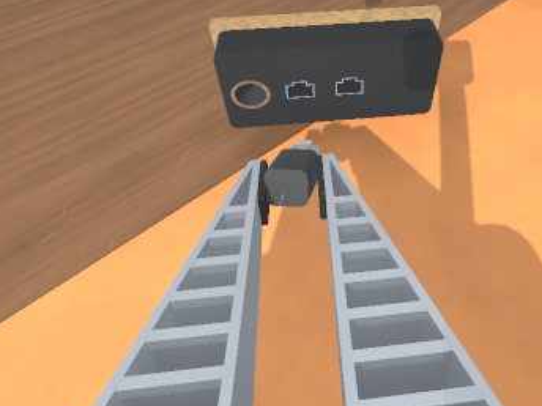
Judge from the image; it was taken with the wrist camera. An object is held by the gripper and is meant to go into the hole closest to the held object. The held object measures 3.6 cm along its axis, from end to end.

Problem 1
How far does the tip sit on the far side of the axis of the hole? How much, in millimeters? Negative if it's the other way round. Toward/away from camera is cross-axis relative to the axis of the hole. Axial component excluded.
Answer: 5
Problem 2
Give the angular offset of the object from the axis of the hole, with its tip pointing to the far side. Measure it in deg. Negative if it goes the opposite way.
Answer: 33
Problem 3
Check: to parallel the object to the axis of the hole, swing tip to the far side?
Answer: No
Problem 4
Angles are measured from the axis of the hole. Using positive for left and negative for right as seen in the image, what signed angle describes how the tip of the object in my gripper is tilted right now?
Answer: -13°
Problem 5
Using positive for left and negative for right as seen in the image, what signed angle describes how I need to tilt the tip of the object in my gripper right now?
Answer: 13°
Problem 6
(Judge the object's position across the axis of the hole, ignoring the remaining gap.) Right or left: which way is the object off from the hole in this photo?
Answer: It's off to the right.
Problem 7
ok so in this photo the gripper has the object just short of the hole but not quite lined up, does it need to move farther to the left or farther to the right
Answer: farther to the left
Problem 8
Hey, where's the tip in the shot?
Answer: (306, 152)
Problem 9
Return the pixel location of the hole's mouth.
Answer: (300, 91)
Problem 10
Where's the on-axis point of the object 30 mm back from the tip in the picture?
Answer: (289, 181)
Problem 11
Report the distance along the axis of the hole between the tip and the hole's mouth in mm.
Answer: 33 mm
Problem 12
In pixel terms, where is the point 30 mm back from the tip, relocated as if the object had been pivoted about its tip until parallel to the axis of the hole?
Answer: (310, 216)
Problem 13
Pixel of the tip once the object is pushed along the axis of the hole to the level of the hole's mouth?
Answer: (303, 98)
